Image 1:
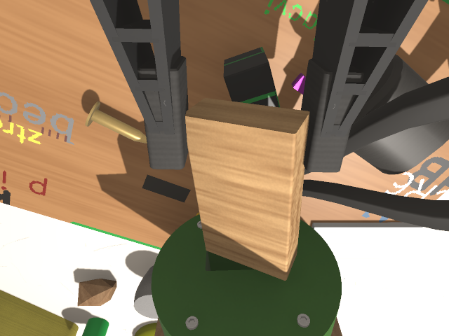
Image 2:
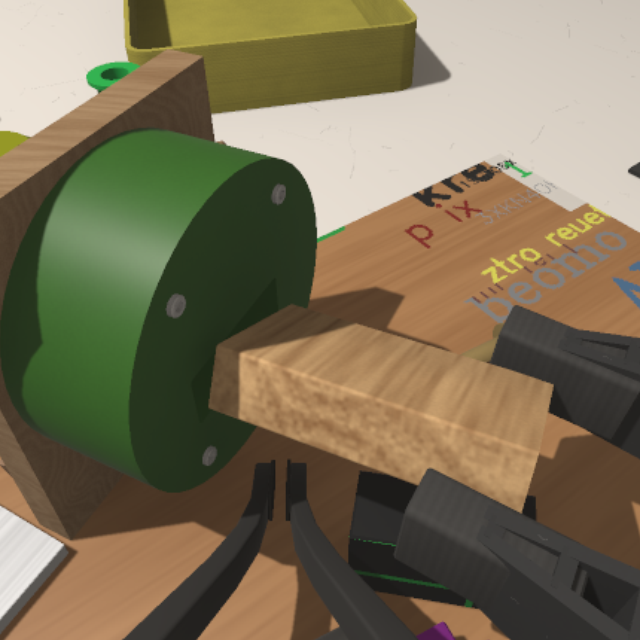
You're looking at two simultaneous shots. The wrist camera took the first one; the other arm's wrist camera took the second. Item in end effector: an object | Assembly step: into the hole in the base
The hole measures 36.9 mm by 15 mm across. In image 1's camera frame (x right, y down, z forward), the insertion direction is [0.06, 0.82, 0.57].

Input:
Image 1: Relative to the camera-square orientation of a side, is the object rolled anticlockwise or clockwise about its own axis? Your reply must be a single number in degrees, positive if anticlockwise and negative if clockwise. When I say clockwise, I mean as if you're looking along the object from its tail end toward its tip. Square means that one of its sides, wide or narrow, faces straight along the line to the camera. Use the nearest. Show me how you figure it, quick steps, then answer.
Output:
Across its tip, its midline runs from x=213, y=238 to x=291, y=266
Square to the camera, that would run from x=208, y=252 to x=293, y=250
So it's rolled about 26° clockwise
Final answer: -26
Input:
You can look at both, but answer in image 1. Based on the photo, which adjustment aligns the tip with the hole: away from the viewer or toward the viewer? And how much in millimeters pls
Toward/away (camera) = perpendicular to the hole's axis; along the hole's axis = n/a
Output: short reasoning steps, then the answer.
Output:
Image 1: tip at x=250, y=251, hole at x=247, y=255
Image 2: tip at x=254, y=351, hole at x=239, y=347
Let g be the gap along the axis, d the offset away from image 1's camera, and s the offset to the right in image 1
s ≈ 1.2 mm
In image 1 it looks 1.6 mm out along the axis: 0.63 g + 0.78 d - 0.01 s = 1.6
In image 2 it looks 3.5 mm out along the axis: 0.91 g + 0.32 d - 0.26 s = 3.5
Solving: g = 4.8 mm, d = -1.8 mm
Final answer: 1.8 mm away
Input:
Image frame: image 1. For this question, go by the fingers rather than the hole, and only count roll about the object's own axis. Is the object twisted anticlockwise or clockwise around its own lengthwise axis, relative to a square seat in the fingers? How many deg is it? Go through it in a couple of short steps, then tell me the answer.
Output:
Across its tip, its midline runs from x=213, y=238 to x=291, y=266
Square in the fingers, that would run from x=207, y=253 to x=293, y=249
So it's rolled about 27° clockwise
Final answer: 27° clockwise
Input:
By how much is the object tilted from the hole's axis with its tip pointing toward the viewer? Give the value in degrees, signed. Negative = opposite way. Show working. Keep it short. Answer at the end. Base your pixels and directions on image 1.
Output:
Tip at x=250, y=251
50 mm back along its center line: x=245, y=153
If it were straight, that would be at x=249, y=152
The difference has a component of 1.0 px toward the viewer
At about 1.58 px/mm, that's 1.0 / 1.58 = 0.6 mm
Its tail end leans asin(0.6 / 50) = 1° that way, so its tip points away from the viewer
Final answer: -1
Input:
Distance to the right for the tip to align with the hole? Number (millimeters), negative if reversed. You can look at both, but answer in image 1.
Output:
-1.2
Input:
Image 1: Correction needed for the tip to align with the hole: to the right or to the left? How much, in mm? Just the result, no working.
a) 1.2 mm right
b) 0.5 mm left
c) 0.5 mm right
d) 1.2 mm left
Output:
d
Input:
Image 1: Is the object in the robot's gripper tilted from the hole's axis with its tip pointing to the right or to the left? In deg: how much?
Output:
1° right
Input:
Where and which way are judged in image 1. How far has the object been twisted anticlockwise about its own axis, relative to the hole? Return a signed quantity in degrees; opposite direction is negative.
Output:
-28
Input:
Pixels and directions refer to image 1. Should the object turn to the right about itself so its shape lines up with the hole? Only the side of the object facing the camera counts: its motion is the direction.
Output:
Yes
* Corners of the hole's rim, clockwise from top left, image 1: x=207, y=243, x=286, y=241, x=292, y=268, x=205, y=271
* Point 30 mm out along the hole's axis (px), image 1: x=246, y=204
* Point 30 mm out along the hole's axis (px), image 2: x=356, y=390
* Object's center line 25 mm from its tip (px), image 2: x=354, y=385
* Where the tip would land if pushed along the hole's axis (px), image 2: x=236, y=345
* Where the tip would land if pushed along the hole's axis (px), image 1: x=250, y=258
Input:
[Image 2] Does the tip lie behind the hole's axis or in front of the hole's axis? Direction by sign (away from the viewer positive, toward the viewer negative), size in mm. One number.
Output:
-2.2
